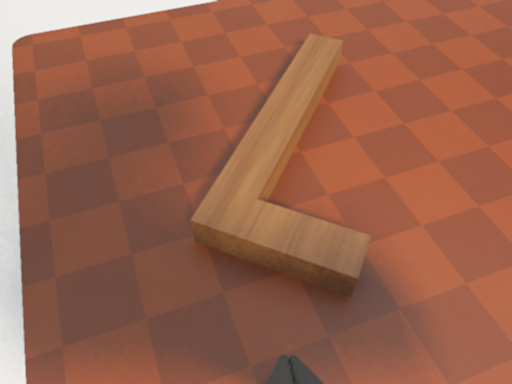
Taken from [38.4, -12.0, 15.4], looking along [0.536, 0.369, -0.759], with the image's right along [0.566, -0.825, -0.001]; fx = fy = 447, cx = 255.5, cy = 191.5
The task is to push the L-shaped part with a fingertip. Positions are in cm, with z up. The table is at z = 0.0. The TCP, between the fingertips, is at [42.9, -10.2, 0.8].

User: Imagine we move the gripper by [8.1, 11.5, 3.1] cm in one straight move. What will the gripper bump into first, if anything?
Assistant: Nothing

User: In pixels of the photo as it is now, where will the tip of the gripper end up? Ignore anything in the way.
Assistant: [170, 57]

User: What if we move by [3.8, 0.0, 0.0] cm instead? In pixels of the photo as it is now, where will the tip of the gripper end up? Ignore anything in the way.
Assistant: [343, 290]

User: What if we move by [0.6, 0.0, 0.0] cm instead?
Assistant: [298, 362]

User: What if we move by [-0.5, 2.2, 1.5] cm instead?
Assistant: [221, 333]

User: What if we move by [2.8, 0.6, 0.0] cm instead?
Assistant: [315, 301]
